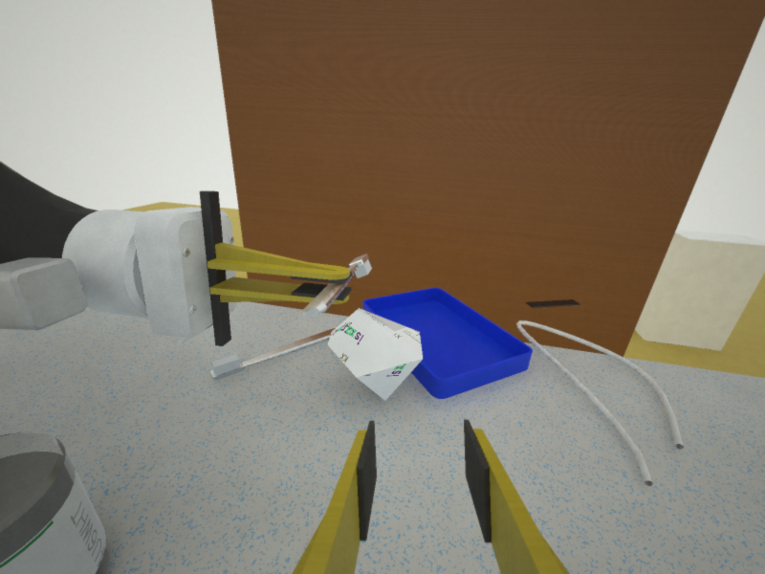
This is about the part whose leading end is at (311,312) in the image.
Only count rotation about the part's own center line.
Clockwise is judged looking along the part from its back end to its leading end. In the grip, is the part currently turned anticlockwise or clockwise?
Clockwise
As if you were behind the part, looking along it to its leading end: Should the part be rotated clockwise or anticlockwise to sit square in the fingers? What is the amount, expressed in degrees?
26° anticlockwise
